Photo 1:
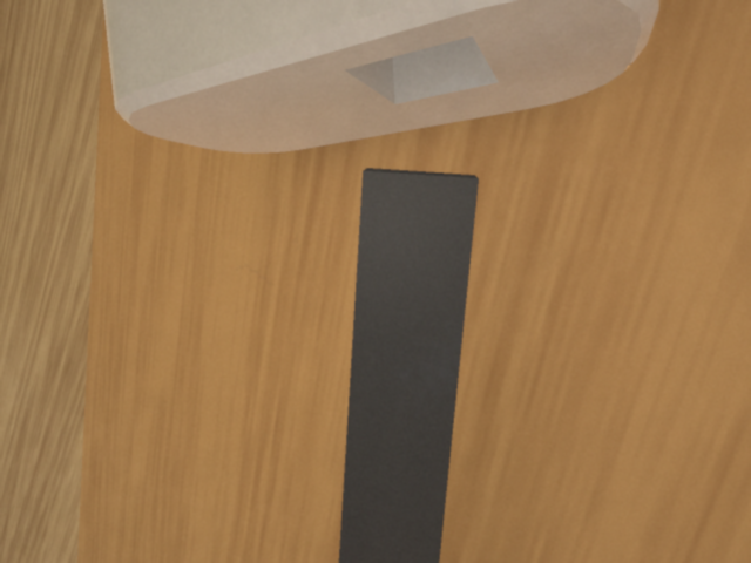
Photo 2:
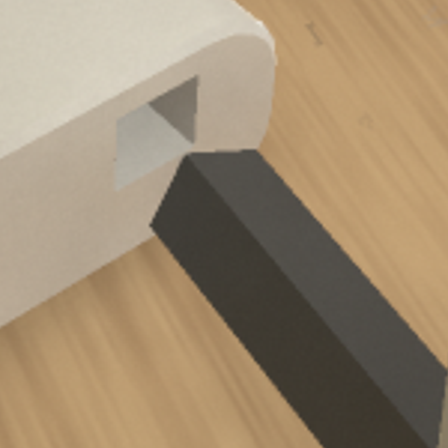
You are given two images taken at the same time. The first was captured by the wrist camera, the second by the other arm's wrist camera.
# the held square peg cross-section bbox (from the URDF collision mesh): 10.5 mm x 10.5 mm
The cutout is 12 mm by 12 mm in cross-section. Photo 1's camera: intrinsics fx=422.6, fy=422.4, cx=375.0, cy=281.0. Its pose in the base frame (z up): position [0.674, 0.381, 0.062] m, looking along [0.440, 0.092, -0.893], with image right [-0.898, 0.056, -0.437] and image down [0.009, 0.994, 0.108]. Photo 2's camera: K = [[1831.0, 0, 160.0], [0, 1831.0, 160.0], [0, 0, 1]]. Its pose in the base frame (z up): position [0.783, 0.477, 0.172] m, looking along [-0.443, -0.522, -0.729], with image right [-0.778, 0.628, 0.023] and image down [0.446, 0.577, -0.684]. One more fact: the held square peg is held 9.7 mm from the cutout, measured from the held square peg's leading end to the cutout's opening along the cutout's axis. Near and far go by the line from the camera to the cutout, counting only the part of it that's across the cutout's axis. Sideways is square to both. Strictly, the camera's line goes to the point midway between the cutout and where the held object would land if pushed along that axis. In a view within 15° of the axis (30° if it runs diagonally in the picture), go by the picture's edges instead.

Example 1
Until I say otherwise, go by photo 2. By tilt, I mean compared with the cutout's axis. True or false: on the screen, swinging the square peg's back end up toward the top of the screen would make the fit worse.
False
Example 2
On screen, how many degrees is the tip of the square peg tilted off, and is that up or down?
7°, up
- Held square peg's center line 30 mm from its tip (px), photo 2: (355, 372)
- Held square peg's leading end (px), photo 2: (201, 185)
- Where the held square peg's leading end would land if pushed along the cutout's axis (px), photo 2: (147, 136)
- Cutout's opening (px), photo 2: (156, 133)
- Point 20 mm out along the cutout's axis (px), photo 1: (434, 276)
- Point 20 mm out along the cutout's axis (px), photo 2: (270, 237)
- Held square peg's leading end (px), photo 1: (417, 176)
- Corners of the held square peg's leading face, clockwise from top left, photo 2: (183, 151), (254, 147), (218, 217), (147, 224)
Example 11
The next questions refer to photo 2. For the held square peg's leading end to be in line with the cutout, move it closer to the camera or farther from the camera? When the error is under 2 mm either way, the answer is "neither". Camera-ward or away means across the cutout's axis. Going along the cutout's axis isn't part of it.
neither
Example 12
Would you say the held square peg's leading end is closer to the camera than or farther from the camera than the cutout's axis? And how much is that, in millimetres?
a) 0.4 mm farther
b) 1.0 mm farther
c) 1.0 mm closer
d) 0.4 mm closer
c
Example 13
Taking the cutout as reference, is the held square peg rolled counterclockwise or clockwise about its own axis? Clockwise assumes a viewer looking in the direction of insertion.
Clockwise
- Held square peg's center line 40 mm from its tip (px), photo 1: (388, 526)
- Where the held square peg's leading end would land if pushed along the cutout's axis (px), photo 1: (412, 78)
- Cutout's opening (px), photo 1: (426, 76)
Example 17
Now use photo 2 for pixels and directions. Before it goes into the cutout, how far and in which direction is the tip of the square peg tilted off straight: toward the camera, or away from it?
4° away from the camera
